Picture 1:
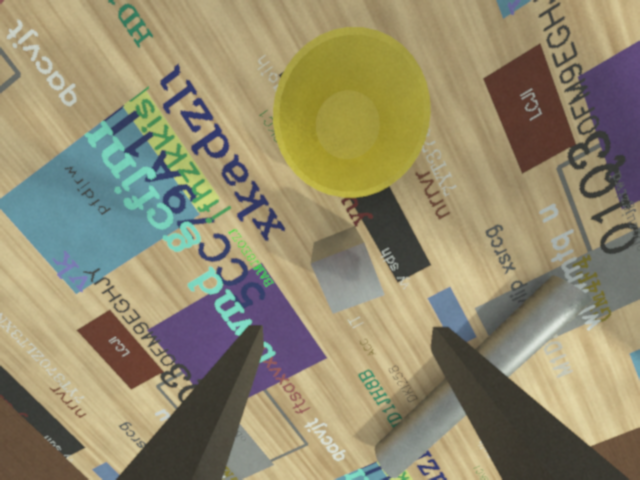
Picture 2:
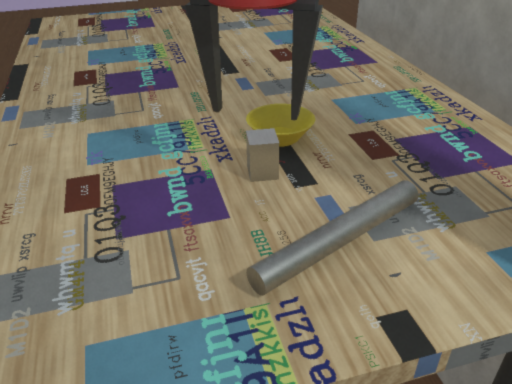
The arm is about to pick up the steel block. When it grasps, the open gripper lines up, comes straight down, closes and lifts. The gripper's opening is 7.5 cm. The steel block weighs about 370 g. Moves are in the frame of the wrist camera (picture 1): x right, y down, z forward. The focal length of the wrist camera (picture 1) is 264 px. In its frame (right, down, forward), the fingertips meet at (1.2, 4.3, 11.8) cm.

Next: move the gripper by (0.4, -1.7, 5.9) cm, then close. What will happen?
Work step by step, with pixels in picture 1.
Open fingertips: (288, 279) and (400, 280)
Their height above the table: 1.8 cm
Way in: clear.
The fingers overlap it by 2.9 cm from their tips.
Width at the pads: 3.5 cm
Once gripped, the pads press on it about 10° from head-on.
Weight: about 370 g
Center of mass: (344, 265), 1.3 cm horizontally from the middle of where it's gripped
The pads can hold that.
Answer: It's held firmly, and lifts cleanly.
